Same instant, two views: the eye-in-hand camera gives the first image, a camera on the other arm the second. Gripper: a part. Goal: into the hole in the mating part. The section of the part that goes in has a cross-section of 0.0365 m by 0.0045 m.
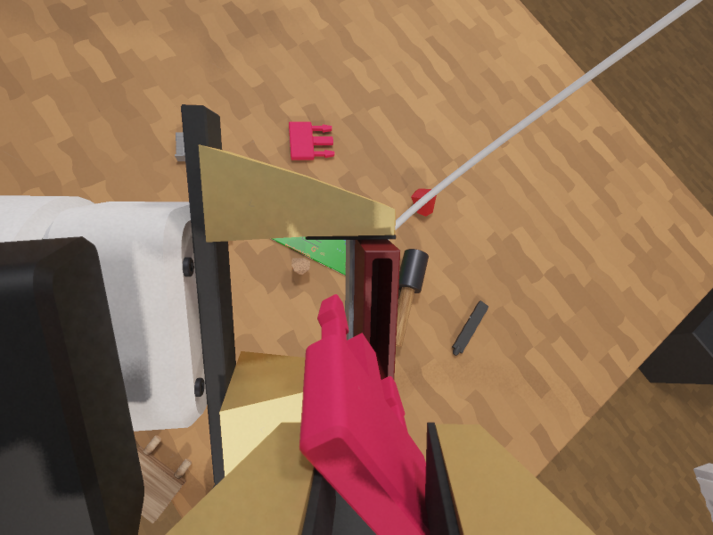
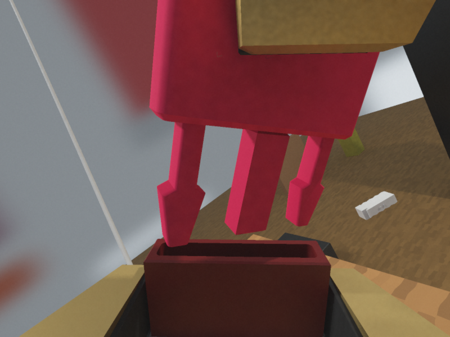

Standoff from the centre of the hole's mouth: 9.4 mm

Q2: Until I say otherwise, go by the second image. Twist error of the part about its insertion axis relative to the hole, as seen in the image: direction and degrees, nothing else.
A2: counterclockwise 31°

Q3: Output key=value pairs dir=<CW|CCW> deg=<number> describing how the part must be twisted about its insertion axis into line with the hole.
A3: dir=CW deg=31
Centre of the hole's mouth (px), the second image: (235, 249)

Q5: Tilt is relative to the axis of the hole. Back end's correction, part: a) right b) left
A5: b

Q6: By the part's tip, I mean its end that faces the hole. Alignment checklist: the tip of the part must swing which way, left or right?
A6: right
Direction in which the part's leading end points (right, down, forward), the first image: [-0.08, -0.42, 0.90]
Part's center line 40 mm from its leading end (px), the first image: (383, 498)
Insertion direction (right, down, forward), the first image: [-0.13, -0.25, 0.96]
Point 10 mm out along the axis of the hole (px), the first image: (387, 339)
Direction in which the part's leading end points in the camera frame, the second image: [-0.17, 0.94, 0.29]
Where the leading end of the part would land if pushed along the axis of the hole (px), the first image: (356, 330)
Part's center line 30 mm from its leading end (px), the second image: (279, 73)
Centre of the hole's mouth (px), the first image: (380, 323)

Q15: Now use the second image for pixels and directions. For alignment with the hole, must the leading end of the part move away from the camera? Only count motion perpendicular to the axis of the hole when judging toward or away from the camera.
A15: Yes

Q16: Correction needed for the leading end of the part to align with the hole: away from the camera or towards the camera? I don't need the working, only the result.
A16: Away
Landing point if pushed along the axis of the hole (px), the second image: (244, 267)

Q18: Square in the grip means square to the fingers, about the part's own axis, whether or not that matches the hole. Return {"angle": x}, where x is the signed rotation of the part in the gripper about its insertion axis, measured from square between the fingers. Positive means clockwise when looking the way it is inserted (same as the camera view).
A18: {"angle": -27}
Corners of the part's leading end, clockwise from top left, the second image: (161, 232), (295, 215), (309, 225), (168, 247)
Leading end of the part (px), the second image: (244, 228)
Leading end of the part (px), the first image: (361, 345)

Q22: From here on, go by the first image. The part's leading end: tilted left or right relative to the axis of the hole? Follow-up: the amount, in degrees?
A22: Right, 6 degrees
